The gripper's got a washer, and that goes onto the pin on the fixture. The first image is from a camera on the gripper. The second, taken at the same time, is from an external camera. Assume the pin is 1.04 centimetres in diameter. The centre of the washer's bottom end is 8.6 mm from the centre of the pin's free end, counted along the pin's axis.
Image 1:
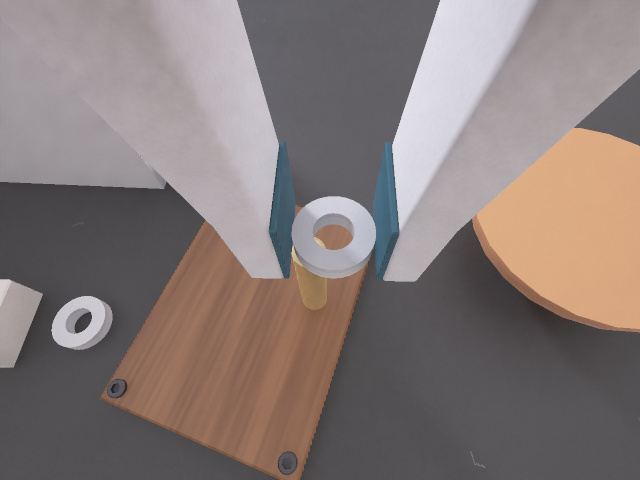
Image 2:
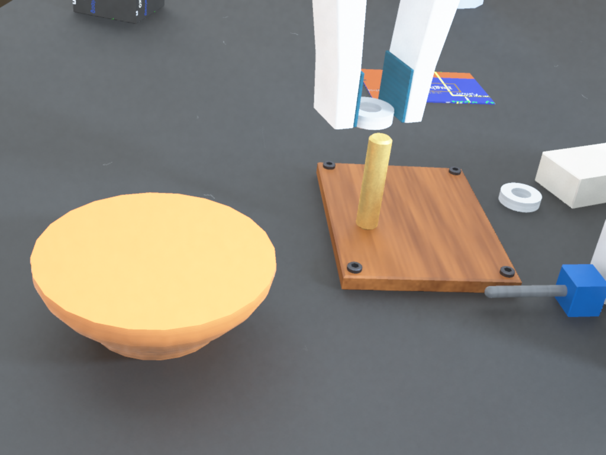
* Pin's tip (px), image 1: (308, 249)
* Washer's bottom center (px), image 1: (333, 241)
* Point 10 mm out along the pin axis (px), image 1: (306, 233)
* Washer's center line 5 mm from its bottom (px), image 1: (333, 232)
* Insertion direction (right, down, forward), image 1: [0.03, 0.46, 0.89]
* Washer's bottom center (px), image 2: (367, 119)
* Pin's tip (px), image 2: (380, 137)
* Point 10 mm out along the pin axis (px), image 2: (384, 116)
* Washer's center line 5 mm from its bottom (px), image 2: (368, 108)
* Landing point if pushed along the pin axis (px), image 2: (364, 137)
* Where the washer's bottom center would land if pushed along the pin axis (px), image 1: (333, 254)
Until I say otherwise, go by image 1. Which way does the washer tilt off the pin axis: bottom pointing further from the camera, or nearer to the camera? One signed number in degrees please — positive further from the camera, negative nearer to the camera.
0
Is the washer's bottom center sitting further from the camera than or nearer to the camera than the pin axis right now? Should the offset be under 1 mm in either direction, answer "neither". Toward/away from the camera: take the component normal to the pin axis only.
Nearer
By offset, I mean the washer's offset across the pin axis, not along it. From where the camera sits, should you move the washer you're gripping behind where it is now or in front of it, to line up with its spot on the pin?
Behind
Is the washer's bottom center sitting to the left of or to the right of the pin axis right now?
Right
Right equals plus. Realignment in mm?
-7.2 mm
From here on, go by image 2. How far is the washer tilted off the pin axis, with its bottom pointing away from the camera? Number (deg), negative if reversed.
0
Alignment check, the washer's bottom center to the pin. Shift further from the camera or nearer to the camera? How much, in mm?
Further, 2.4 mm
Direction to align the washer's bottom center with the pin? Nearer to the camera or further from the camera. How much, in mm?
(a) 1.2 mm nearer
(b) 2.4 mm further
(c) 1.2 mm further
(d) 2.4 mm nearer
b
